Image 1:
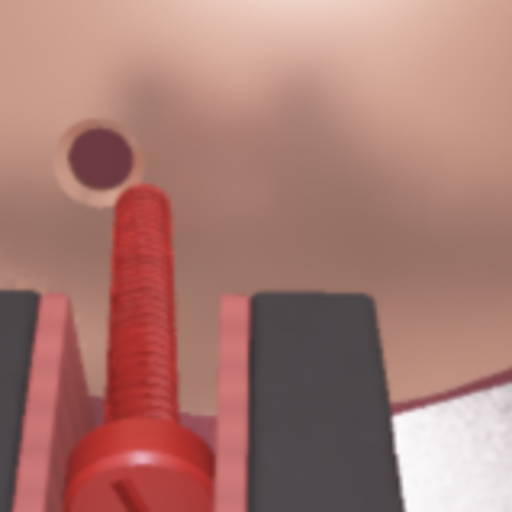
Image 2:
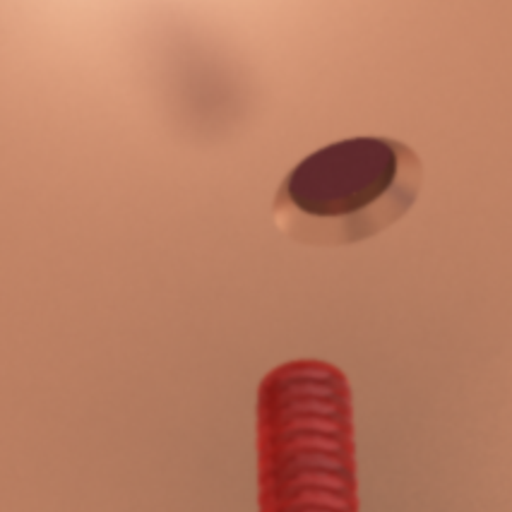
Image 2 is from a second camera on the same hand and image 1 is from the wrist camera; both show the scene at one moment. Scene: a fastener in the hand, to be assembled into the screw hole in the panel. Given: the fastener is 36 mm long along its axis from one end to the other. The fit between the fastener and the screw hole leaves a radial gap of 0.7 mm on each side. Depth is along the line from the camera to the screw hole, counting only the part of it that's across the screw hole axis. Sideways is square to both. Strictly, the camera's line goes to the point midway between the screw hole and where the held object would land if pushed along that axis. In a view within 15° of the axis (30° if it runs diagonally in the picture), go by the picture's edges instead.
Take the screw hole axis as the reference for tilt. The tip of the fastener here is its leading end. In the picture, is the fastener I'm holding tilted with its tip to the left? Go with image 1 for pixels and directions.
Yes
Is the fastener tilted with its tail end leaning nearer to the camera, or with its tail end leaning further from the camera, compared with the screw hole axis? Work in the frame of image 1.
Further
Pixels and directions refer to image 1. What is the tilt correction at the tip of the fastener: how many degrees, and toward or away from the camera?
7° away from the camera
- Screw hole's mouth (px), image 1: [98, 163]
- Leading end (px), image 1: [142, 207]
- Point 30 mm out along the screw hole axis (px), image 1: [24, 281]
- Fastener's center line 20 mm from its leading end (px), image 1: [141, 348]
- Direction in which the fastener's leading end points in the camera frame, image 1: [-0.06, -0.68, 0.73]
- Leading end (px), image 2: [303, 389]
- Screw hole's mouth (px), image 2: [349, 192]
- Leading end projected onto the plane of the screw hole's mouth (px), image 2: [258, 238]
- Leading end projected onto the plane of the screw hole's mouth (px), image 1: [157, 173]
